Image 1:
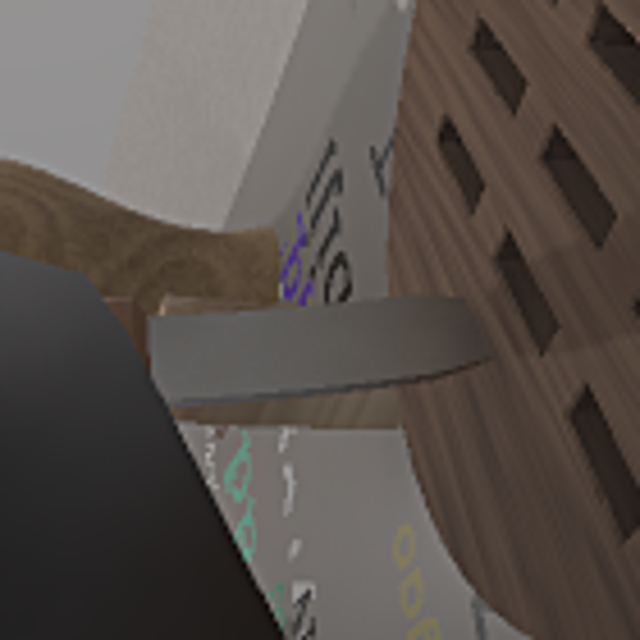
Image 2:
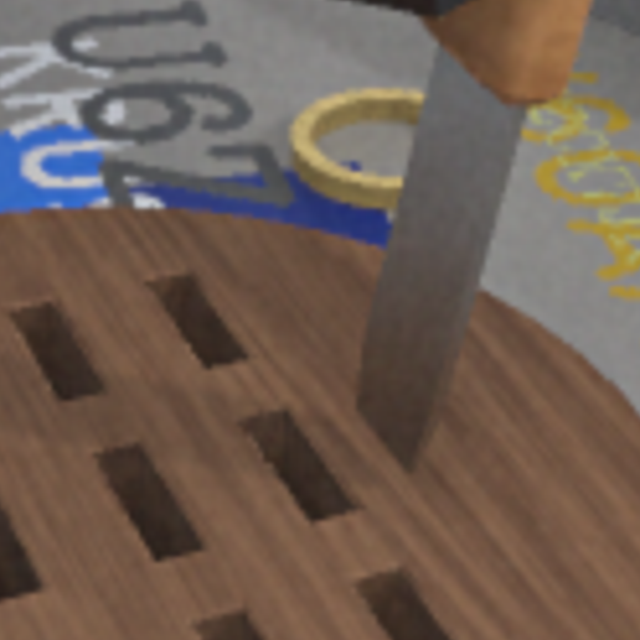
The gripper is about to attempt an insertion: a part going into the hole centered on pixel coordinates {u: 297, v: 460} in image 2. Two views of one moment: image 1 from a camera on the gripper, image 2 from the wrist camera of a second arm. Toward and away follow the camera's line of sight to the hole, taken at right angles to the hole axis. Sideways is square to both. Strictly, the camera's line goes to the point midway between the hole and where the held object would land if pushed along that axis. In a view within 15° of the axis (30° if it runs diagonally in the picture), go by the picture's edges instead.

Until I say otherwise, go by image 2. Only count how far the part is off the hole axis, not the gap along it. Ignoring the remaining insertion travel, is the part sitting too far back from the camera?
Yes.

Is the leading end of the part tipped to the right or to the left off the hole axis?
left

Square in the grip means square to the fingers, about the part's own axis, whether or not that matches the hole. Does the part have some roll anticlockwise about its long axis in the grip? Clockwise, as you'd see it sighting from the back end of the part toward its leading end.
no

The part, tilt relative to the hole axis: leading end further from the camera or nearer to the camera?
nearer

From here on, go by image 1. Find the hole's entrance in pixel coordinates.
(522, 292)

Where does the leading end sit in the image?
(476, 327)

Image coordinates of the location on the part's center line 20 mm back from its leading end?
(330, 347)

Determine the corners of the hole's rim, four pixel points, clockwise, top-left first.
(506, 229), (556, 327), (538, 359), (491, 260)

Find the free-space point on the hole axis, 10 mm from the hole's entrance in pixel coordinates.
(453, 292)

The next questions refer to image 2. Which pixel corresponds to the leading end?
(384, 440)

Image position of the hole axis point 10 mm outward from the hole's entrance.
(299, 383)

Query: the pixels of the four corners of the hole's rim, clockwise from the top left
(239, 415), (285, 404), (358, 507), (310, 519)

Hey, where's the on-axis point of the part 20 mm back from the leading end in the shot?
(428, 277)

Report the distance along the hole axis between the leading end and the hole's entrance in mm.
2 mm

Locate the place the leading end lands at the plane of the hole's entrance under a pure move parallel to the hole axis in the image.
(383, 456)

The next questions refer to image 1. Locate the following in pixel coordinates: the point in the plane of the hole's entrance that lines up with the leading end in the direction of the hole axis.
(490, 327)
